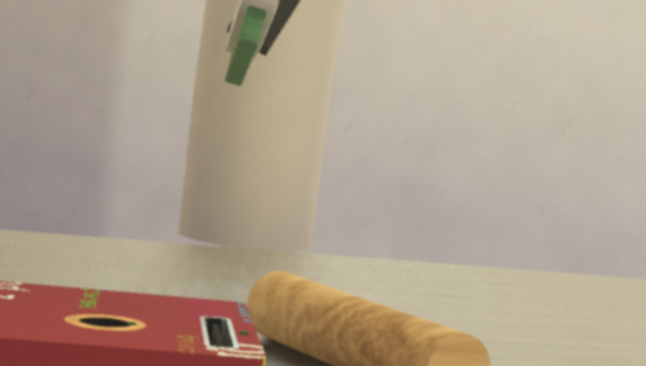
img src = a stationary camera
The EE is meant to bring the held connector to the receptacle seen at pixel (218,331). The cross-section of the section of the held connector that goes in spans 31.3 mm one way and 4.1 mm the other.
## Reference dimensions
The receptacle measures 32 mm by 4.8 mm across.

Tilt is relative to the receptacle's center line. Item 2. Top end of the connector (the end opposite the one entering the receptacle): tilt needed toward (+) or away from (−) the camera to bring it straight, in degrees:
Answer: 18.5°
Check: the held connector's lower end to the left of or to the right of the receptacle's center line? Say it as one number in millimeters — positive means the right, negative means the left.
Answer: -0.9
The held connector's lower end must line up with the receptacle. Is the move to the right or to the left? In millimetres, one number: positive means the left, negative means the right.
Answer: -0.9
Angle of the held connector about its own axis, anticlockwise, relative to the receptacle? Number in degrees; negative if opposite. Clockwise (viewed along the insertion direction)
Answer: 0.0
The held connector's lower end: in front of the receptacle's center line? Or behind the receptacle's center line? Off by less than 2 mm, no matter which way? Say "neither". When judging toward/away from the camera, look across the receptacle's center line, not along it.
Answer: Behind
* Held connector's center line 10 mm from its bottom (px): (251, 21)
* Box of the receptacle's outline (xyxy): [204, 316, 234, 348]
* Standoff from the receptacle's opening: 54.3 mm
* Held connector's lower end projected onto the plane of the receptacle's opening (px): (216, 308)
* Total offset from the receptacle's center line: 27.8 mm
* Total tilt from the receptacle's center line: 20.4°
